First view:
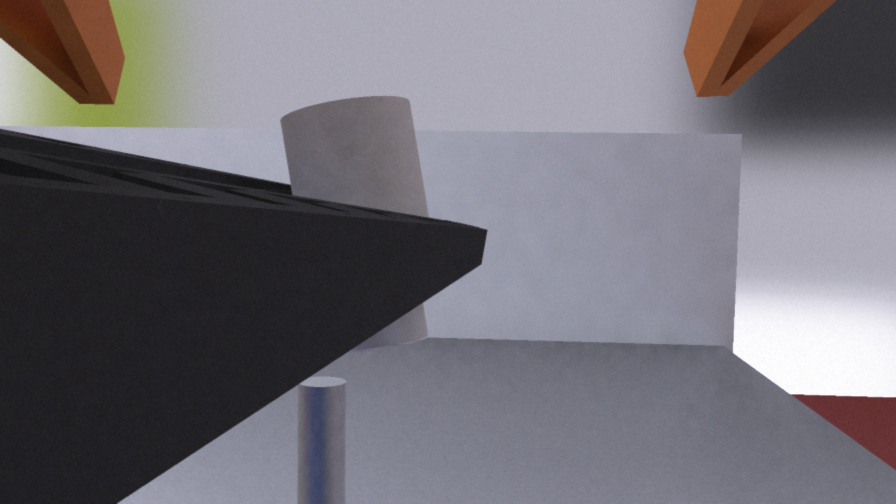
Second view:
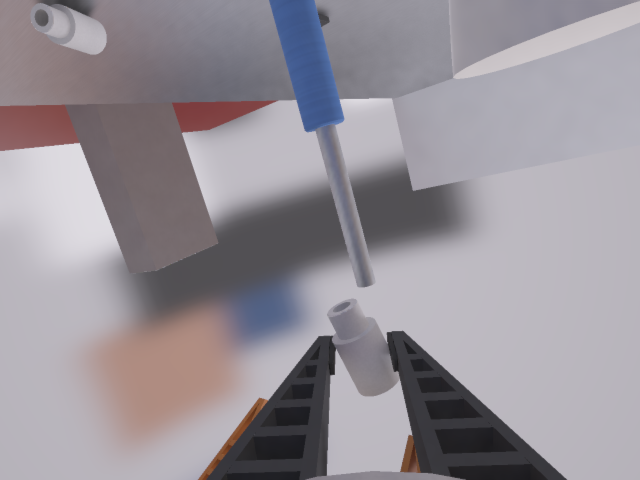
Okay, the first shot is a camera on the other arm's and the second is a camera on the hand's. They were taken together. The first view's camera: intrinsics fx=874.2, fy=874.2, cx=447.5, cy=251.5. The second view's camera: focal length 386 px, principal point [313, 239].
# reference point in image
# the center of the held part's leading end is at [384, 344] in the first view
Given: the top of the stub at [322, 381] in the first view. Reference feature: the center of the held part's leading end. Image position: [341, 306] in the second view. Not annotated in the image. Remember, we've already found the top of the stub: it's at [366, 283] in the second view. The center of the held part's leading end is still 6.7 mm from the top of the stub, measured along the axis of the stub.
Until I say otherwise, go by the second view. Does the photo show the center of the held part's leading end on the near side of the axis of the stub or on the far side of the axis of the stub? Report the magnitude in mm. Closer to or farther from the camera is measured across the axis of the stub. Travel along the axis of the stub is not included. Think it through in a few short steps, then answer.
The second view: leading end at [341, 306], stub at [366, 283]
The first view: leading end at [384, 344], stub at [322, 381]
Let g be the gap along the axis, d the offset away from the second view's camera, and s the offset to the right in the second view
s ≈ -11.2 mm
In the second view it looks 6.3 mm out along the axis: 0.95 g - 0.32 d - 0.01 s = 6.3
In the first view it looks 8.6 mm across the axis (right is positive): 0.69 d - 0.73 s = 8.6
Solving: g = 6.7 mm, d = 0.6 mm
=> far side, 0.6 mm

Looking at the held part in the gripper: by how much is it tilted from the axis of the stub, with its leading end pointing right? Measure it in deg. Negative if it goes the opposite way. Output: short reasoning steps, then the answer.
Leading end at [341, 306]
30 mm back along its center line: [375, 373]
If it were straight, that would be at [361, 376]
The difference has a component of 14.8 px right
At about 2.56 px/mm, that's 14.8 / 2.56 = 5.8 mm
Its rear end leans asin(5.8 / 30) = 11° that way, so its leading end points left
=> -11

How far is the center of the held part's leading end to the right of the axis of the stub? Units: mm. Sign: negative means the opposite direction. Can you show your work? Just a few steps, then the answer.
Leading end at [341, 306], stub at [366, 283]
Gap along the axis ≈ 6.7 mm
Pushed straight on, it lands at [337, 290]
Its miss has a component of 30.0 px left
Scale that way ≈ 2.68 px/mm
Offset = 30.0 / 2.68 = 11.2 mm
=> -11.2

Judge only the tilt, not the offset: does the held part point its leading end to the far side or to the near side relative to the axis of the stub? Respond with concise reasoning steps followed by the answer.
Leading end at [341, 306]
30 mm back along its center line: [375, 373]
If it were straight, that would be at [361, 376]
The difference has a component of 1.7 px to the near side
At about 1.42 px/mm, that's 1.7 / 1.42 = 1.2 mm
Its rear end leans asin(1.2 / 30) = 2° that way, so its leading end points to the far side
=> far side
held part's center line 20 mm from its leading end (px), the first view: [360, 204]
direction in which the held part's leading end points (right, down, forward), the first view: [0.16, 0.99, -0.01]
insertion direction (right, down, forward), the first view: [-0.02, 1.00, 0.07]
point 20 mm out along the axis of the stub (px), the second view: [379, 332]
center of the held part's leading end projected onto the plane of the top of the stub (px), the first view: [383, 391]
